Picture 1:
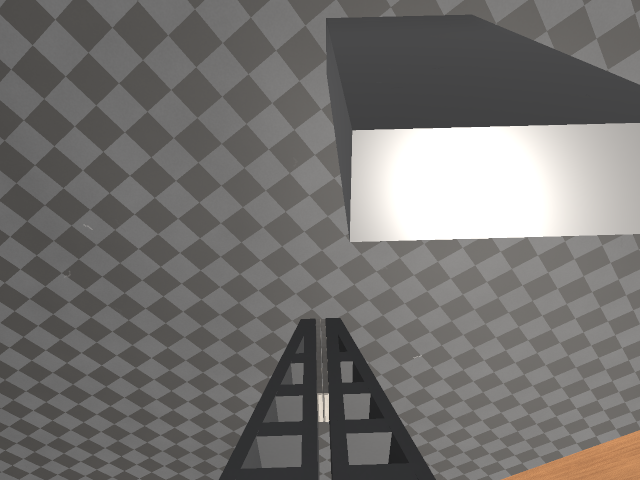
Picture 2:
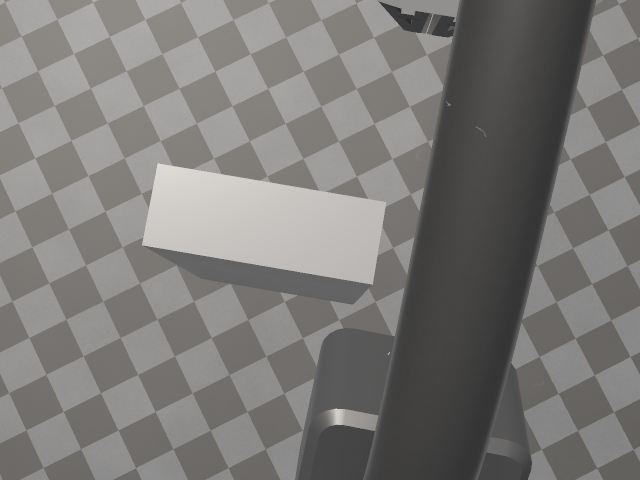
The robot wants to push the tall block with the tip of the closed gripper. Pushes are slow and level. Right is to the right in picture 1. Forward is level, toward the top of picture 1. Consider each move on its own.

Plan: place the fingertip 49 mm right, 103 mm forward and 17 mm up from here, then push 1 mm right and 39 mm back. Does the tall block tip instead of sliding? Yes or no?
Yes

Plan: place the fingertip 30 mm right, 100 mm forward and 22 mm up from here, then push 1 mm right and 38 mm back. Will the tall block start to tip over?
Yes
